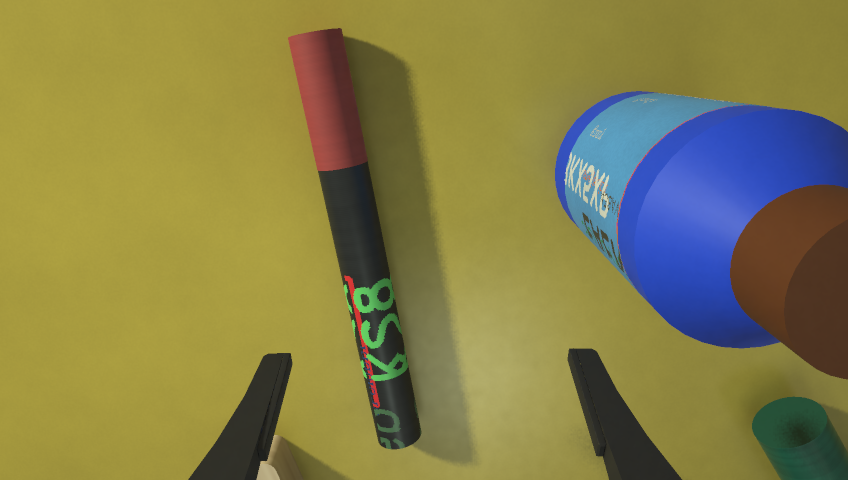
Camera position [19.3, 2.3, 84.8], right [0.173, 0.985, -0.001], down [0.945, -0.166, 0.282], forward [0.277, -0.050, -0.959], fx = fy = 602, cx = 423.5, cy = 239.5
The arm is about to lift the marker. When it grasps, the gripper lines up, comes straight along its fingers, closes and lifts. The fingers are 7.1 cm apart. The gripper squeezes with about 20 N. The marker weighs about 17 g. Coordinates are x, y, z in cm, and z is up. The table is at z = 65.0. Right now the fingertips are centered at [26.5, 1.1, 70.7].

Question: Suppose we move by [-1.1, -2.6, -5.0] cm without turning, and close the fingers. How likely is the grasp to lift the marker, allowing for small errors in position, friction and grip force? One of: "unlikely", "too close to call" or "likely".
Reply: likely

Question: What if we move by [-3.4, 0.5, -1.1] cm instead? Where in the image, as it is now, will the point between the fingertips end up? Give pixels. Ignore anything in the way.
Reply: [424, 215]

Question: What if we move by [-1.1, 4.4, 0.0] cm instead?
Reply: [597, 289]
